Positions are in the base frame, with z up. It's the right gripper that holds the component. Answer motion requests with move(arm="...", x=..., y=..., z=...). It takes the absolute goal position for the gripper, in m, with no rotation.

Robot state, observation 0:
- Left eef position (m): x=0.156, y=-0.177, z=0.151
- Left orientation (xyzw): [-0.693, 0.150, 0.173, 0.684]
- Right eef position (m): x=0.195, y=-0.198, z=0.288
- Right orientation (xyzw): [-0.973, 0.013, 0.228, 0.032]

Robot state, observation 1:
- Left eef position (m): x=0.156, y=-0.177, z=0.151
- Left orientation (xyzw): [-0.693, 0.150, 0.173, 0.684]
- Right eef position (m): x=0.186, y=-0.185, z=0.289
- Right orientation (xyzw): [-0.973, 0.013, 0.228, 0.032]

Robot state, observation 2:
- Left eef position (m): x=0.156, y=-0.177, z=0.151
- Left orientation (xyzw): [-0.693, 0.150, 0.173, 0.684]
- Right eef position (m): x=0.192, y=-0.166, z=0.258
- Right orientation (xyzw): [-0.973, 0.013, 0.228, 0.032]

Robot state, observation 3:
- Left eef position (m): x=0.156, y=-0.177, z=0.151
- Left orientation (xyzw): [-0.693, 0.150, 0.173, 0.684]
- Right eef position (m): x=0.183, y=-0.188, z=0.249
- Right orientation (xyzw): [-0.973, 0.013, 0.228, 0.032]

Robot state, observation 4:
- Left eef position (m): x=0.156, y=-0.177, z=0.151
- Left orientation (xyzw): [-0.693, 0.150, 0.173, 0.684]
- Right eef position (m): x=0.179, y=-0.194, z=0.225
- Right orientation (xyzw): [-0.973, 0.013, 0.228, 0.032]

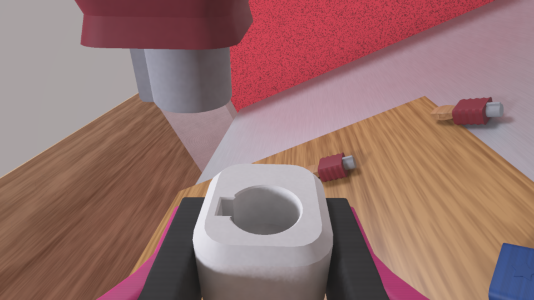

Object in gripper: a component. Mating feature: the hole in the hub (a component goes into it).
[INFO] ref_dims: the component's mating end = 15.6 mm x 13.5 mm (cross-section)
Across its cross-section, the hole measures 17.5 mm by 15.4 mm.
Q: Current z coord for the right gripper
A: 0.225
